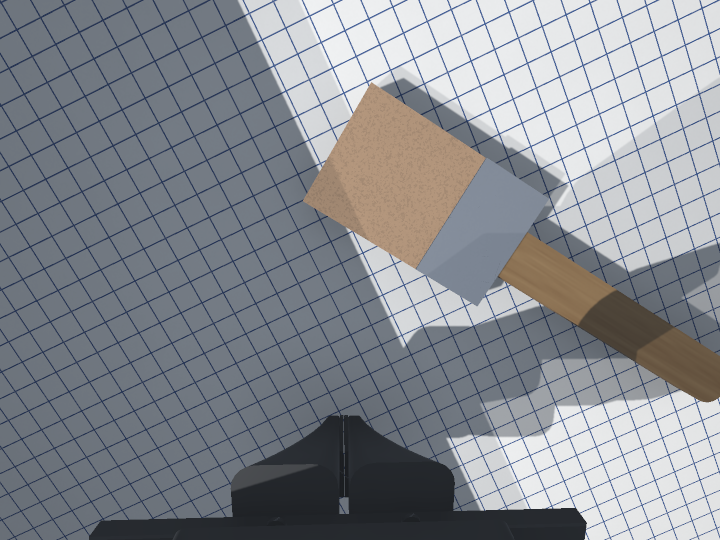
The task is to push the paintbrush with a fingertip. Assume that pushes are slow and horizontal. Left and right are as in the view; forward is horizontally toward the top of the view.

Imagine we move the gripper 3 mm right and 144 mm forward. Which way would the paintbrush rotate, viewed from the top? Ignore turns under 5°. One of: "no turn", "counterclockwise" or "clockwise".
clockwise

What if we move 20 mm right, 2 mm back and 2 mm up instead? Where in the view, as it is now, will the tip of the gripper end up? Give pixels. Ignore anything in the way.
(396, 442)

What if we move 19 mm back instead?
(344, 480)

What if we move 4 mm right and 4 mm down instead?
(353, 429)

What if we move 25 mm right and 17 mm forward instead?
(408, 393)
